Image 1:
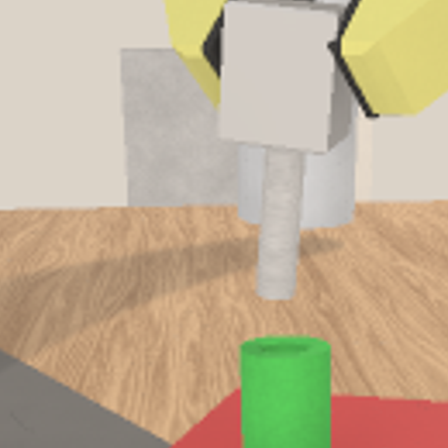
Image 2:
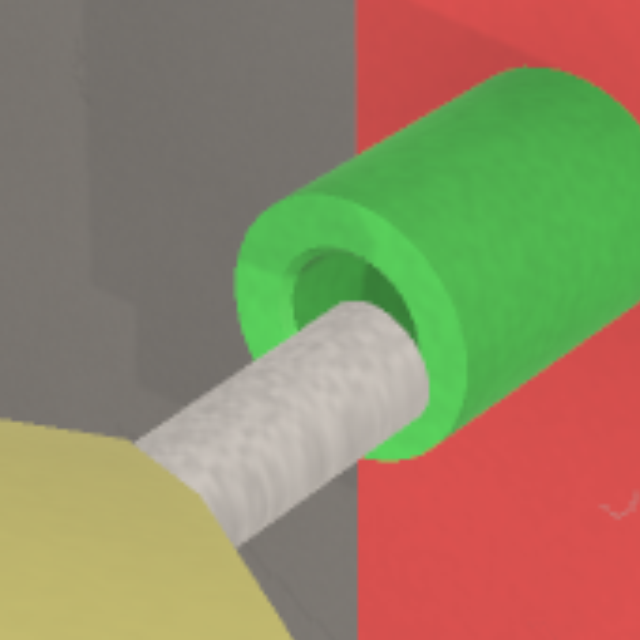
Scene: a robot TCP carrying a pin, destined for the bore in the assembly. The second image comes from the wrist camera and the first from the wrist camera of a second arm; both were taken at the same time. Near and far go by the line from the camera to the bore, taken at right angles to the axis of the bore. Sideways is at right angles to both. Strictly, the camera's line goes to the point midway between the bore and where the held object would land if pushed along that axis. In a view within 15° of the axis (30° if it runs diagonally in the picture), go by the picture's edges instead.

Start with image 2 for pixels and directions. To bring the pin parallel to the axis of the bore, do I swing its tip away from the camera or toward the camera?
Away
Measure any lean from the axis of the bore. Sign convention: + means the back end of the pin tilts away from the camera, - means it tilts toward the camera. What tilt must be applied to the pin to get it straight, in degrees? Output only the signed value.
-8
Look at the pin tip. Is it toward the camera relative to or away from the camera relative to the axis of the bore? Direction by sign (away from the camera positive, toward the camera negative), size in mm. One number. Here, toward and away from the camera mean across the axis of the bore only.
-6.0
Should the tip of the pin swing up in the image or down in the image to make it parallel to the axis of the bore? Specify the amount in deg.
Down, 1°
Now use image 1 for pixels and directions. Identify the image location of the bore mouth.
(285, 346)
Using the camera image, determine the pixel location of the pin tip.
(275, 293)
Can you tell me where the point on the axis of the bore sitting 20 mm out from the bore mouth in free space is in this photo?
(282, 192)
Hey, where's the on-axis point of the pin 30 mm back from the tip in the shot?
(291, 64)
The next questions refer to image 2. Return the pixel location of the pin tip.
(376, 361)
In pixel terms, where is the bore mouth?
(347, 328)
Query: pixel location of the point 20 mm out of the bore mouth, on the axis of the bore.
(36, 528)
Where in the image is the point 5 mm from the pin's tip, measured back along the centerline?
(292, 420)
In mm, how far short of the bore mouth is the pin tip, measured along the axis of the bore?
5.7 mm
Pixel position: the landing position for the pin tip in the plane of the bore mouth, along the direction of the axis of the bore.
(459, 306)
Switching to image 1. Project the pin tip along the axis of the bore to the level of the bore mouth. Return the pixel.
(276, 335)
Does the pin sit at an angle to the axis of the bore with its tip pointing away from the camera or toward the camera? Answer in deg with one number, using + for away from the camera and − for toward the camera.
7
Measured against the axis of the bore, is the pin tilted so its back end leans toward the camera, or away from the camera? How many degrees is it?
Toward, 7°
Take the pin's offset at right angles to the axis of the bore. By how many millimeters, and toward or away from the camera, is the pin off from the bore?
6.1 mm away from the camera.
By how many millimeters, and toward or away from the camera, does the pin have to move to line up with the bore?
6.1 mm toward the camera.
